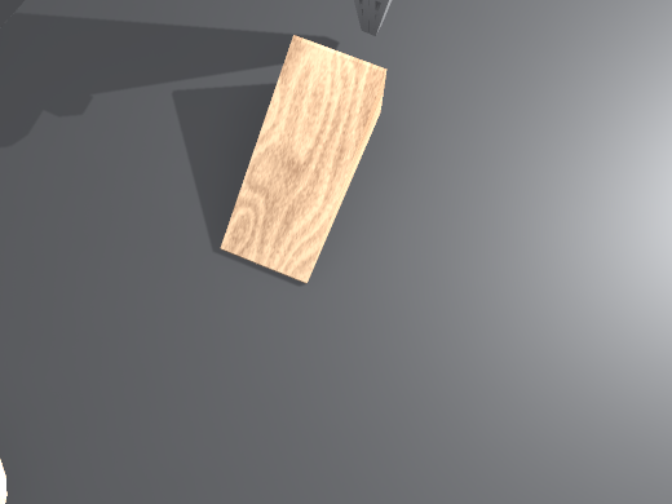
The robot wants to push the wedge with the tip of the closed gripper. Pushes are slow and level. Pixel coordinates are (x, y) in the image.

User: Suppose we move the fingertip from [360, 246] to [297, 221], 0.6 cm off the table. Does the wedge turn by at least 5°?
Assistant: Yes
